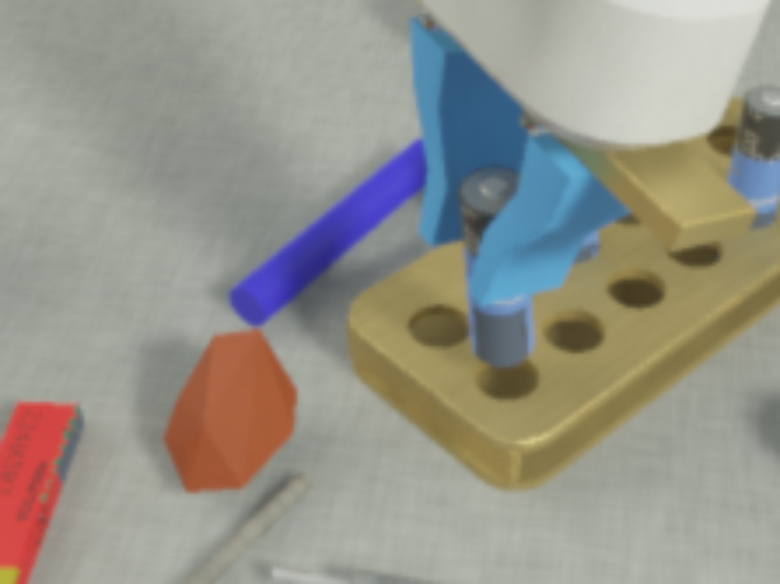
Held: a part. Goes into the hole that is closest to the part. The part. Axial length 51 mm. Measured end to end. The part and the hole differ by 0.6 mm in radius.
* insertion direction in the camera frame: [-0.04, 0.71, 0.71]
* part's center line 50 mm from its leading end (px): x=493, y=189
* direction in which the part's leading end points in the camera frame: [0.03, 0.61, 0.79]
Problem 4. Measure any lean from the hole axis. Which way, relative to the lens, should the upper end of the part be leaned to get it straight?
Away from the lens
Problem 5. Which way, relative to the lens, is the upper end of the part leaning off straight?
Toward the lens
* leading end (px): x=502, y=343
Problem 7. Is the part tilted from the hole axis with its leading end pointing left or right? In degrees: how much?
right, 4 degrees
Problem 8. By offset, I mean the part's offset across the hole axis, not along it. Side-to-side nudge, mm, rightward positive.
1 mm
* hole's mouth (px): x=506, y=376
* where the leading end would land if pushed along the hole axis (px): x=501, y=368
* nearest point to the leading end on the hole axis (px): x=508, y=352
